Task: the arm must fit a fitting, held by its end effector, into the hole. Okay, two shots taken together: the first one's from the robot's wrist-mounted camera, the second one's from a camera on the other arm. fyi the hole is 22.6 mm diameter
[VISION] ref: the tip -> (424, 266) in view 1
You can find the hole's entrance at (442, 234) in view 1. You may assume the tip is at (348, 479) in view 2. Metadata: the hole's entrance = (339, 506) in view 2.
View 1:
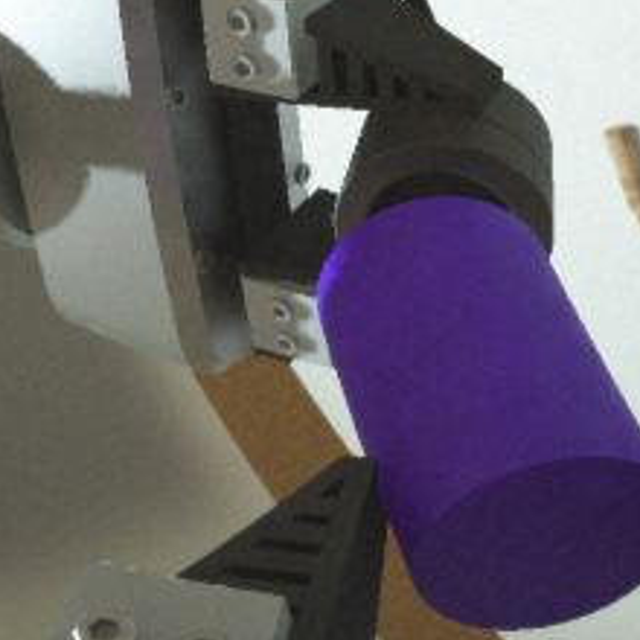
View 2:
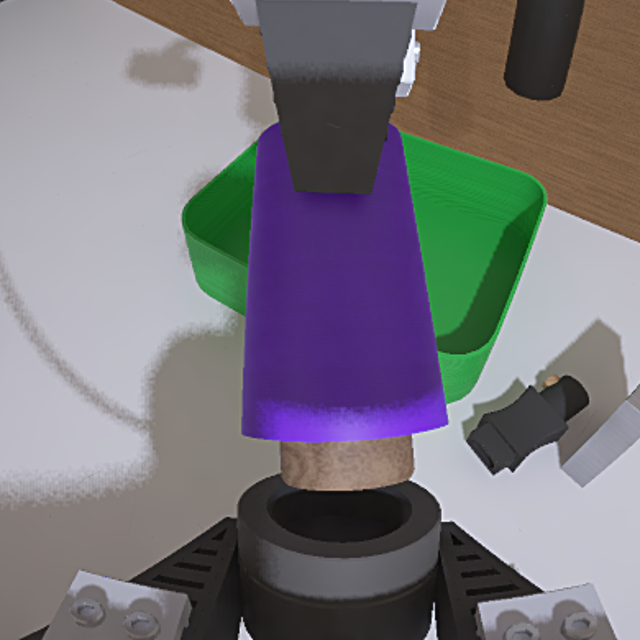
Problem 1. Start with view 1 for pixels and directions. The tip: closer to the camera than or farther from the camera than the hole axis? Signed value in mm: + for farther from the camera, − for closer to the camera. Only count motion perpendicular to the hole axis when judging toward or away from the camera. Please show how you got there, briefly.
View 1: tip at (424, 266), hole at (442, 234)
View 2: tip at (348, 479), hole at (339, 506)
Let g be the gap along the axis, d the offset away from view 1's camera, and s the offset to the right in view 1
s ≈ -1.9 mm
In view 1 it looks 5.6 mm out along the axis: 0.59 g + 0.81 d + 0.01 s = 5.6
In view 2 it looks 4.9 mm out along the axis: 0.86 g - 0.11 d + 0.49 s = 4.9
Solving: g = 7.0 mm, d = 1.8 mm
Final answer: 1.8
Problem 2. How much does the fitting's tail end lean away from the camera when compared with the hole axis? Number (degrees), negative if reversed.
-9
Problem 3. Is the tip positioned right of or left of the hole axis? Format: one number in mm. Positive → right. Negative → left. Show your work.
Tip at (424, 266), hole at (442, 234)
Gap along the axis ≈ 7.0 mm
Pushed straight in, it lands at (429, 241)
Its miss has a component of 12.4 px left
Scale that way ≈ 6.48 px/mm
Offset = 12.4 / 6.48 = 1.9 mm
Final answer: -1.9
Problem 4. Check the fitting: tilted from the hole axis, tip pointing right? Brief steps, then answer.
Tip at (424, 266)
50 mm back along its center line: (517, 479)
If it were straight, that would be at (380, 513)
The difference has a component of 129.2 px right
At about 9.36 px/mm, that's 129.2 / 9.36 = 13.8 mm
Its tail end leans asin(13.8 / 50) = 16° that way, so its tip points left
Final answer: no
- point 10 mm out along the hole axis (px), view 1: (436, 271)
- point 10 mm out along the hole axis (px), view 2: (340, 458)
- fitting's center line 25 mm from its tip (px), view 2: (339, 339)
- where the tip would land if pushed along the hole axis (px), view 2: (347, 512)
